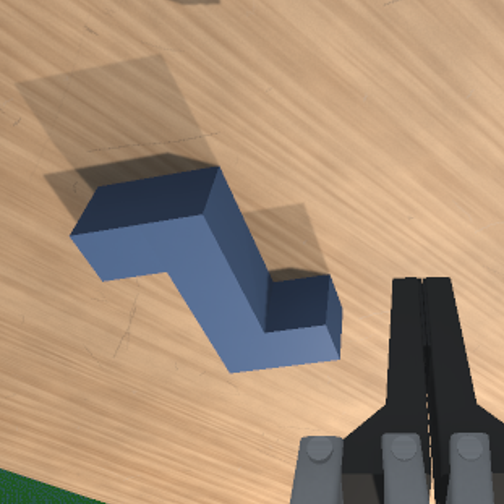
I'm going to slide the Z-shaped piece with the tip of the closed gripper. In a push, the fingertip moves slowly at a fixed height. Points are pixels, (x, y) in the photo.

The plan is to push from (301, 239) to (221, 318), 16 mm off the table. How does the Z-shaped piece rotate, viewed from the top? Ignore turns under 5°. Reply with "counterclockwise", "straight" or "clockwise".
clockwise
